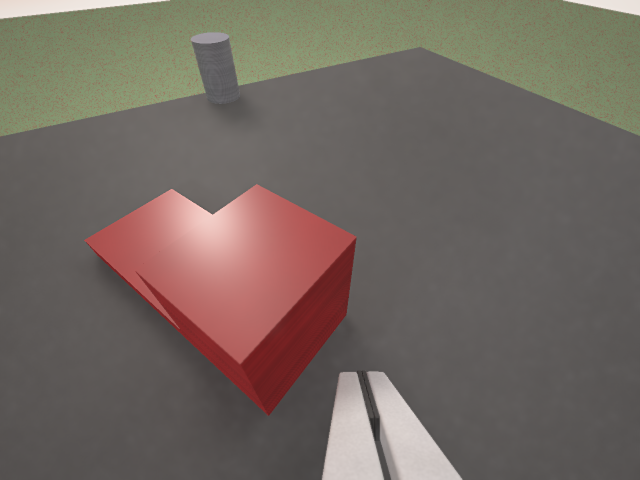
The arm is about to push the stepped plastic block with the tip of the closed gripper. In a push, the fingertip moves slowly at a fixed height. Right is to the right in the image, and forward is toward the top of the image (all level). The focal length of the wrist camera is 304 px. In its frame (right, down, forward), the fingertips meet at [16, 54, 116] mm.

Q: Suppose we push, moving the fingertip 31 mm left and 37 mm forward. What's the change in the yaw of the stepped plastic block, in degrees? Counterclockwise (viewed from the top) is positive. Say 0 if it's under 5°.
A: 7
